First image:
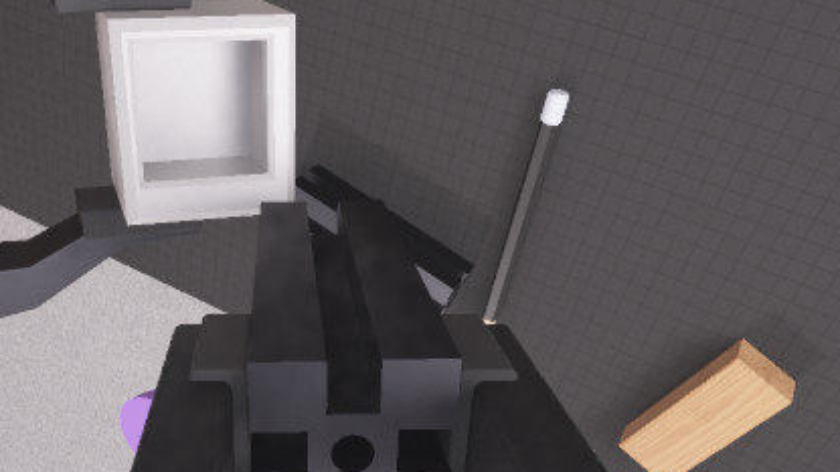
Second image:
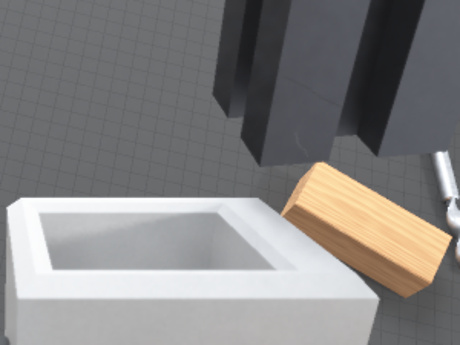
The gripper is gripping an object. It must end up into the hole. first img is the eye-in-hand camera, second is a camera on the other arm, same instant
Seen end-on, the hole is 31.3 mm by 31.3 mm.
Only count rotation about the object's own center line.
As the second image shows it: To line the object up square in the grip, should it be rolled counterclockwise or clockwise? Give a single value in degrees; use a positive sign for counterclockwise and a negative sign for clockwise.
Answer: -1
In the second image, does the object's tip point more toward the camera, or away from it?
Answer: away
